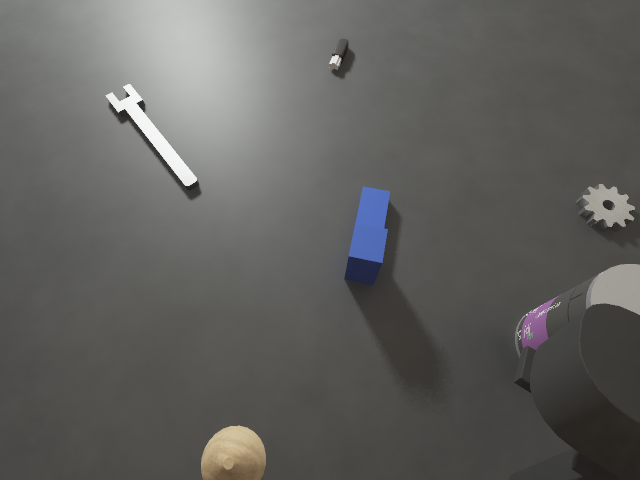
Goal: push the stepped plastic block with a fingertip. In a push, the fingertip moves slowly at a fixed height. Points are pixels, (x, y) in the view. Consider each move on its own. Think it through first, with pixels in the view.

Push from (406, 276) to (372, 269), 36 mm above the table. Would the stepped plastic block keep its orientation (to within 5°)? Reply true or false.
Center of mass: (366, 242)
Looking along the push, its line passes 32 mm left of the center of mass.
Pushing on the left turns it clockwise.
Answer: false

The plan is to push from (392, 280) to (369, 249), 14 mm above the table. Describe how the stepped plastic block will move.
Center of mass: (366, 242)
The line of the push goes through the center of mass.
The fingertip meets that side 45° from head-on, so it slides along it, and the force ends up left of the center of mass.
That turns it clockwise.
Answer: It slides, and turns clockwise by about 20° (seen from above).
